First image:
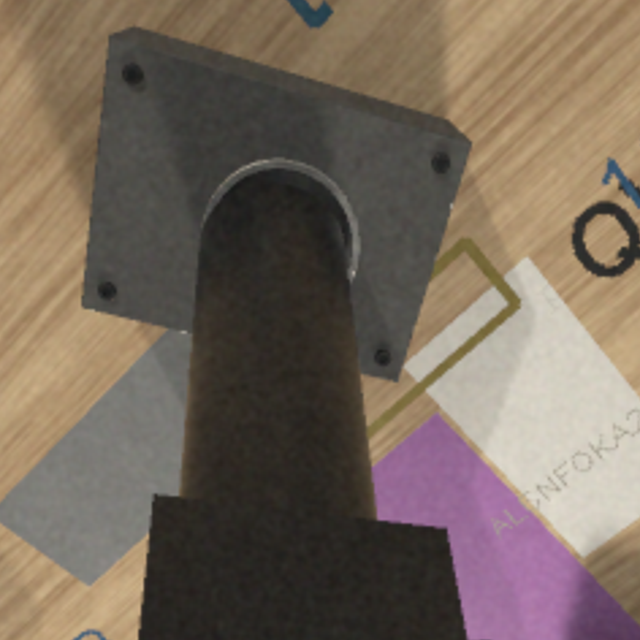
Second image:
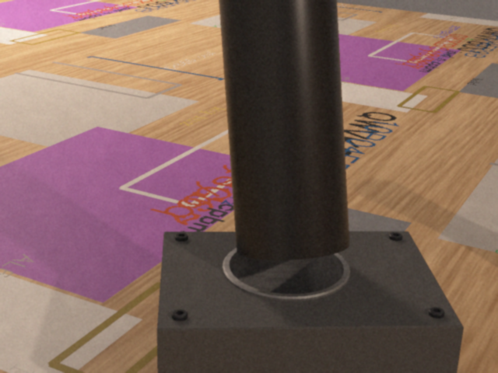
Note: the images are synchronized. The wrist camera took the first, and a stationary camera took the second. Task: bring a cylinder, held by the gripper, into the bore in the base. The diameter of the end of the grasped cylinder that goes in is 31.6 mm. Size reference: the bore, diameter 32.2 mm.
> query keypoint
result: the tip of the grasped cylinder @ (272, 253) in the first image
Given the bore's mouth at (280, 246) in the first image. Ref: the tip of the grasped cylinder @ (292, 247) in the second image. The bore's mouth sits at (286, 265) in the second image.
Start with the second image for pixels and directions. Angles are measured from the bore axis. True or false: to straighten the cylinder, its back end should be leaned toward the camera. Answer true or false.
true
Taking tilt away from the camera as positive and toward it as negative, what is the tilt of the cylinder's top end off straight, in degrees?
+14°
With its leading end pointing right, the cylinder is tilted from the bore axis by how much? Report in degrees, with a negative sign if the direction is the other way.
7
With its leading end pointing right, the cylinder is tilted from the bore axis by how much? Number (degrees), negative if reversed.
7
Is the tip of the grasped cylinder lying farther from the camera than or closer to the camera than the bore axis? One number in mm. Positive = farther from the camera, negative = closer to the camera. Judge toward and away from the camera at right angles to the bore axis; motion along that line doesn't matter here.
1
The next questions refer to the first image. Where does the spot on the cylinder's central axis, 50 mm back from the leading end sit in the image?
(275, 399)
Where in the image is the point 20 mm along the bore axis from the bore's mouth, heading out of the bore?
(280, 271)
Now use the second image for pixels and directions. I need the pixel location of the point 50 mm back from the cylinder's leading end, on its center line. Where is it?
(281, 66)
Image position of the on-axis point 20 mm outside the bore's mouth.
(289, 199)
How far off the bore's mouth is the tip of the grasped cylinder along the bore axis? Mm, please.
5 mm
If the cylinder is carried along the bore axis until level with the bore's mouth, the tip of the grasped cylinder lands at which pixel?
(291, 264)
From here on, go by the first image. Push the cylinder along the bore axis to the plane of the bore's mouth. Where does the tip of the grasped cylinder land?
(273, 247)
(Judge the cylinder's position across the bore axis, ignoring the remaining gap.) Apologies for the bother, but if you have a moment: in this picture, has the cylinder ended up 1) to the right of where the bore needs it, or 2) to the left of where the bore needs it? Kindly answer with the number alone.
2
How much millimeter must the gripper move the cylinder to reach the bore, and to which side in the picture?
2 mm to the right
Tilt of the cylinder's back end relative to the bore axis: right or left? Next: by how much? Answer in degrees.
right, 1°
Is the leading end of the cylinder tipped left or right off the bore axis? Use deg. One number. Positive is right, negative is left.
-1
